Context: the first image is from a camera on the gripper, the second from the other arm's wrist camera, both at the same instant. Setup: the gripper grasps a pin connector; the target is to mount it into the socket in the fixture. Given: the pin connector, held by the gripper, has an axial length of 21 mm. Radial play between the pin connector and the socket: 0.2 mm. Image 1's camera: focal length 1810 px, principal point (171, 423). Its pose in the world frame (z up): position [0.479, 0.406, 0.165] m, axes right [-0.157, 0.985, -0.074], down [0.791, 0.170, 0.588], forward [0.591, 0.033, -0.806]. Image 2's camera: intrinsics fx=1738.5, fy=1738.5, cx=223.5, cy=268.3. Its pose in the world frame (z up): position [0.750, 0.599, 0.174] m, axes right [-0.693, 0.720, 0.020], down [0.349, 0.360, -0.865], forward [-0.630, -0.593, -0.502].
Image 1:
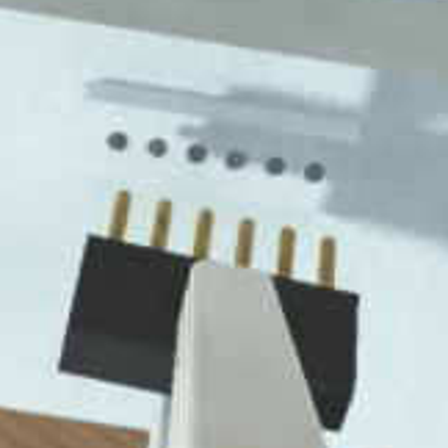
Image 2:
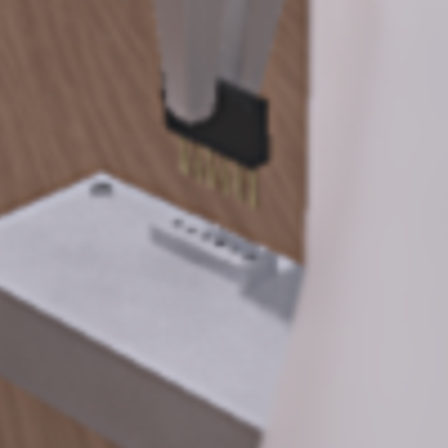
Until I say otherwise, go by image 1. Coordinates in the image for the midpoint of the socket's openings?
(216, 158)
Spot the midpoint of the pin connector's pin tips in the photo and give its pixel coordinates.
(226, 220)
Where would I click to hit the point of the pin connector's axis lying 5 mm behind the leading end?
(221, 255)
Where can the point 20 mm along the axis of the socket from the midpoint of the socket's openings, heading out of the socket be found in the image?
(202, 277)
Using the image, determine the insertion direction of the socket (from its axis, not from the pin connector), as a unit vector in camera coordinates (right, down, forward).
[0.07, -0.59, 0.81]
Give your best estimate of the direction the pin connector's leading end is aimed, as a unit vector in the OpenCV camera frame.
[0.10, -0.66, 0.74]
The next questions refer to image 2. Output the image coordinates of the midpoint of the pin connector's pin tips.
(220, 189)
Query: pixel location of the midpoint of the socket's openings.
(212, 239)
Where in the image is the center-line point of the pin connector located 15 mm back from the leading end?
(214, 114)
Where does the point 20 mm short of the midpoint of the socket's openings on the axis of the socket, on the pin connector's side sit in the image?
(214, 138)
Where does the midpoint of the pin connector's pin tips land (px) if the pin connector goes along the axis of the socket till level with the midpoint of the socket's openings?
(219, 242)
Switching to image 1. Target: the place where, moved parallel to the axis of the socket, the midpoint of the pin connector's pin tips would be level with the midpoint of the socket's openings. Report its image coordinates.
(232, 160)
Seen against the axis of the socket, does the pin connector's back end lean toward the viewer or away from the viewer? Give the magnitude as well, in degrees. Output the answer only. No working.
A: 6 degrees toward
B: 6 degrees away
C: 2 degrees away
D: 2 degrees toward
B
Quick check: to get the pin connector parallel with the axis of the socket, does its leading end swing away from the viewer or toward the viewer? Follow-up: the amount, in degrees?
Away, 6 degrees
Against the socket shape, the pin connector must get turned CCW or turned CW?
CCW
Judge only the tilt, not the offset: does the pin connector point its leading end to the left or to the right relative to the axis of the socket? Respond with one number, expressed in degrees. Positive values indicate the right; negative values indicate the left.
1
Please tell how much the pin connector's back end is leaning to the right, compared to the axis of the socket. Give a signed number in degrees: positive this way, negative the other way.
-1
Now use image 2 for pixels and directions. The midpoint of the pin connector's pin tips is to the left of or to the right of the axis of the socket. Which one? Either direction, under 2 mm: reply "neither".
neither
